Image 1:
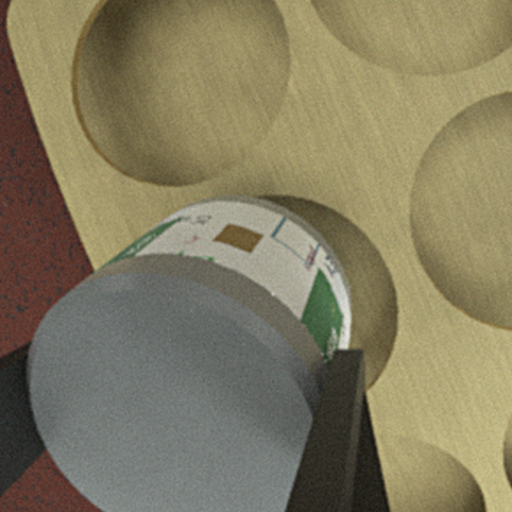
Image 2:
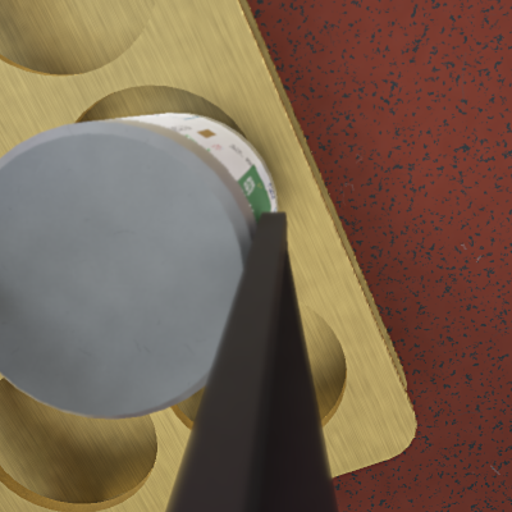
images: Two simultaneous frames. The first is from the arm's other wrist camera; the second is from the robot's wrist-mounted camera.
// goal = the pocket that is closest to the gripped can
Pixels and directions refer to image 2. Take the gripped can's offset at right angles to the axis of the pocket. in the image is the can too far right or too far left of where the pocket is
too far right
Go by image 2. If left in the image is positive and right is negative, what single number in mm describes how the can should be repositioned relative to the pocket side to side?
+8.3 mm
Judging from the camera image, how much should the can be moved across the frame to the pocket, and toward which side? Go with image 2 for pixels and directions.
8.3 mm toward the left
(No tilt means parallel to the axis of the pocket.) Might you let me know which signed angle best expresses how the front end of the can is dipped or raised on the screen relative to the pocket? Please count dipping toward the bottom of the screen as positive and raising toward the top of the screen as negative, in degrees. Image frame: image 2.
+8°
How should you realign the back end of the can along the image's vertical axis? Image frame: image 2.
Tilt it down
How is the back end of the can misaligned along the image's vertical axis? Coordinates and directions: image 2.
Tilted up
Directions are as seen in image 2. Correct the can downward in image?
No
